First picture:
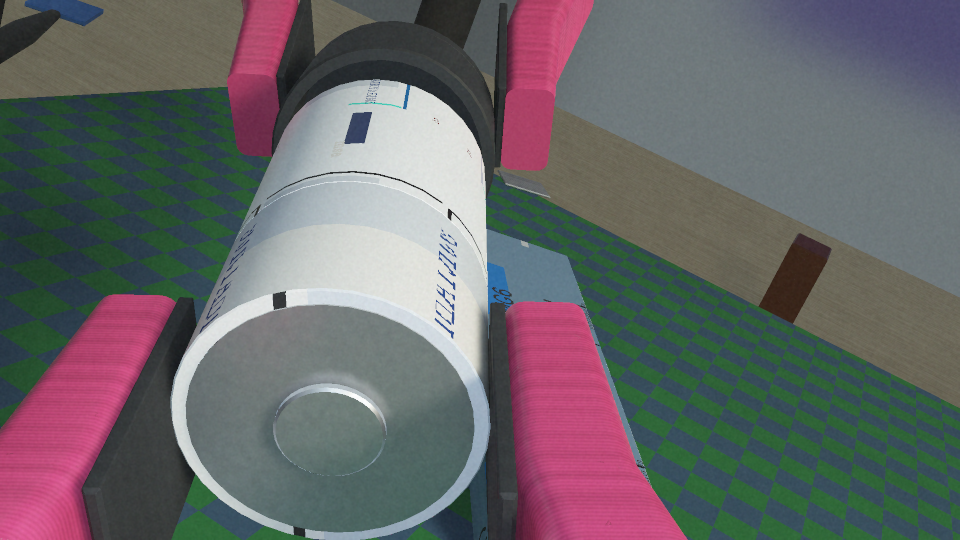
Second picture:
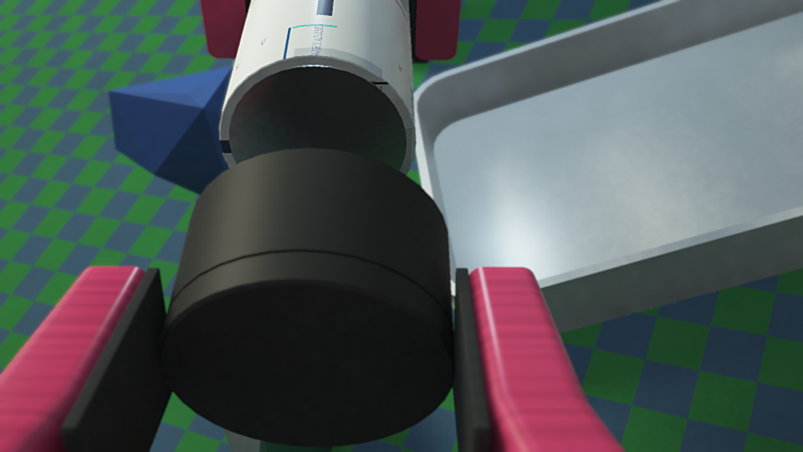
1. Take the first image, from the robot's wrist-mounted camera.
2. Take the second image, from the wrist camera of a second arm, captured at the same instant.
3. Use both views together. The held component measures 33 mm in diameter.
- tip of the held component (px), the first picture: (380, 179)
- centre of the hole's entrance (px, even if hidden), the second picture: (320, 243)
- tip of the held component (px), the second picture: (318, 143)
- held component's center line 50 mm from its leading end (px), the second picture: (331, 7)
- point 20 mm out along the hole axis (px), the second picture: (328, 156)
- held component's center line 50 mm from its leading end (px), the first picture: (343, 365)

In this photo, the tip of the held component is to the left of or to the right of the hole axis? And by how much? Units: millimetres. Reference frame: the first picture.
right, 0.6 mm

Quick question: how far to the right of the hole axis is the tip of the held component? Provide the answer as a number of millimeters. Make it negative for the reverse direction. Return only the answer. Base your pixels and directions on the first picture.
0.6
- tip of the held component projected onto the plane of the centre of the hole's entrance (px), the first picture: (391, 142)

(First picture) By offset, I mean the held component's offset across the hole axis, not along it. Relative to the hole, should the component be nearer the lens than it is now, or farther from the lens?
Farther
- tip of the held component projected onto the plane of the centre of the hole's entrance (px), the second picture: (309, 230)
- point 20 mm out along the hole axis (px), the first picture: (370, 197)

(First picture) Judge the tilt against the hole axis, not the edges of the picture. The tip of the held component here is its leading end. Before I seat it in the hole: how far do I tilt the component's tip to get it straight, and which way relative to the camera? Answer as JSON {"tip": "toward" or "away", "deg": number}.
{"tip": "away", "deg": 5}

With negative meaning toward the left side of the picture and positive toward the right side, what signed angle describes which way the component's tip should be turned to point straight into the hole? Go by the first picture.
+3°

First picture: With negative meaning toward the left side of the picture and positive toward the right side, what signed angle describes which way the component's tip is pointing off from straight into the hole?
-3°
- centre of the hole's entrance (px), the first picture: (383, 158)
